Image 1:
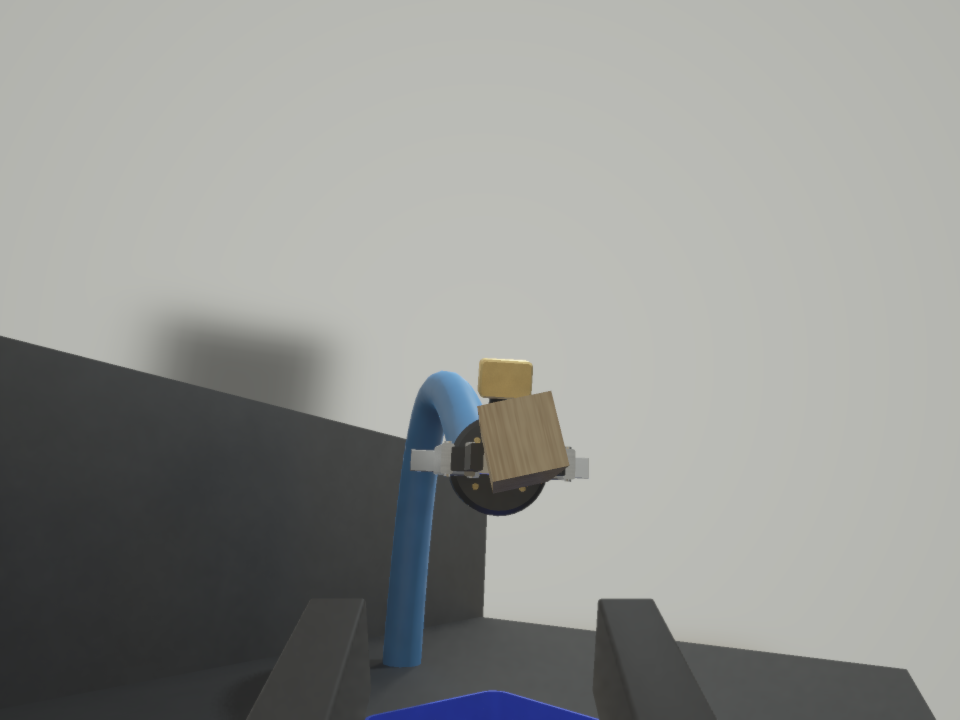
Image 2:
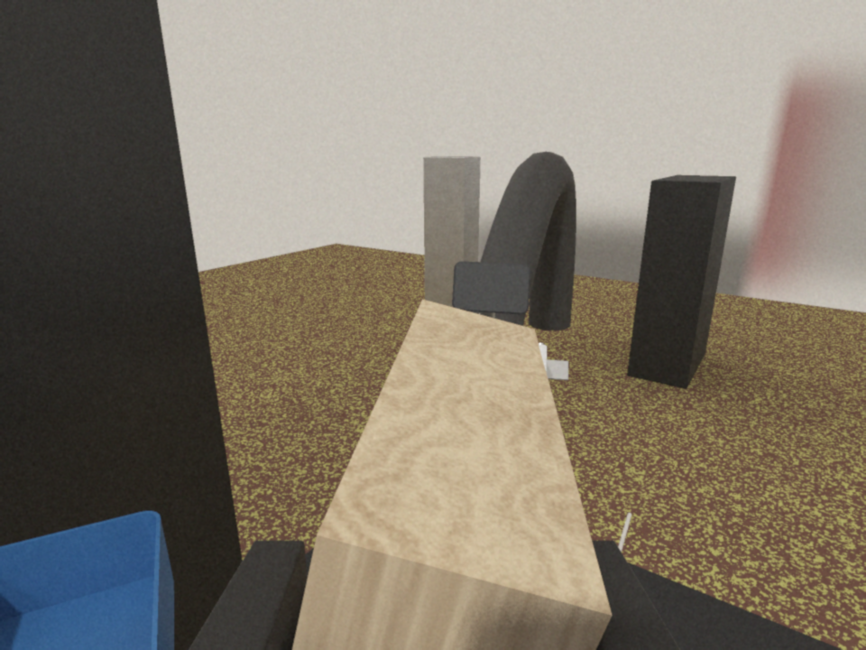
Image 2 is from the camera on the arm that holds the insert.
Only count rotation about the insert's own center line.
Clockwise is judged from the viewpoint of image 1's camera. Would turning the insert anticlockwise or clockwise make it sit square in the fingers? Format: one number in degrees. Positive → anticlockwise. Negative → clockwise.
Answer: -14
